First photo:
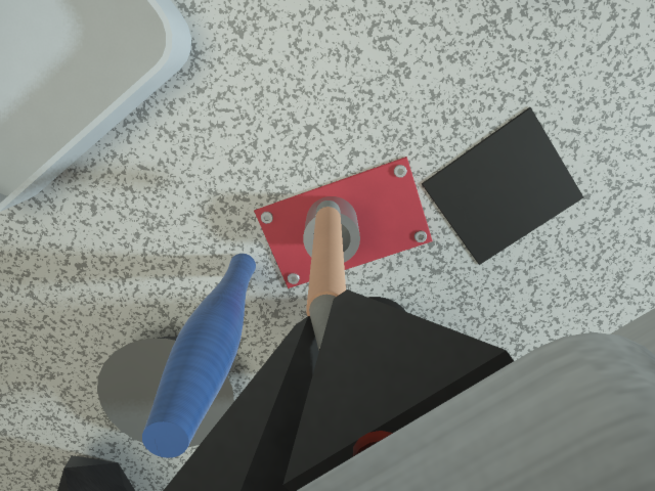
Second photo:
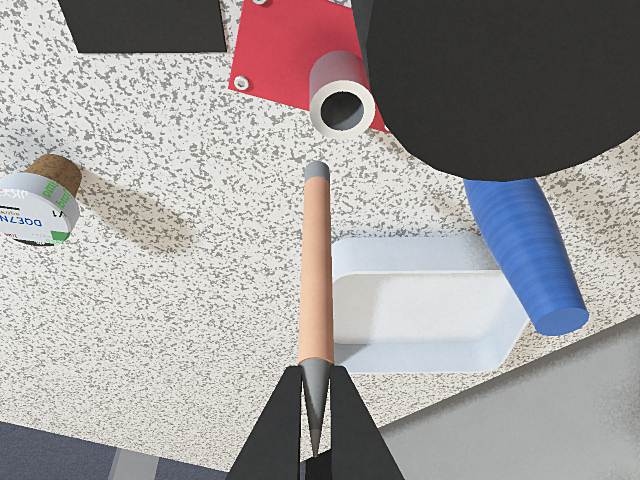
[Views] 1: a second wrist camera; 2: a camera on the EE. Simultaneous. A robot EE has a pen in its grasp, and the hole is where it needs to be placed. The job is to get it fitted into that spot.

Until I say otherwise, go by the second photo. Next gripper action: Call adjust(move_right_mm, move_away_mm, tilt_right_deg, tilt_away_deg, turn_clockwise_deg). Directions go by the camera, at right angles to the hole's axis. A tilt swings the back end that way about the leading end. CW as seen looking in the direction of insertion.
adjust(11.4, -15.4, 1, -1, 0)
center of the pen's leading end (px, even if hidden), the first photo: [328, 211]
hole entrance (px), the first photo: [331, 239]
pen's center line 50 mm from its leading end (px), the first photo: [327, 255]
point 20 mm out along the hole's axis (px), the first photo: [331, 255]
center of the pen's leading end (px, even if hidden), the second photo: [317, 169]
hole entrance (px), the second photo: [342, 111]
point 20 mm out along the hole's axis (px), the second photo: [344, 139]
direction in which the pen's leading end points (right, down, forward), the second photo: [0.00, -0.73, 0.69]
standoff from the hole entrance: 16.9 mm
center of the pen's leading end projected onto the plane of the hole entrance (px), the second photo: [316, 145]
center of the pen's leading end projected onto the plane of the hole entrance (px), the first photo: [328, 200]
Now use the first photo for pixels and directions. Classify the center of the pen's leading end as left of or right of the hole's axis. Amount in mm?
left, 1.7 mm
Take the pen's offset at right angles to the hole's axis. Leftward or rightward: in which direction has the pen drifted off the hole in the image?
Leftward
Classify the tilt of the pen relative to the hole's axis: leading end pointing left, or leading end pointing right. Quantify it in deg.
0°
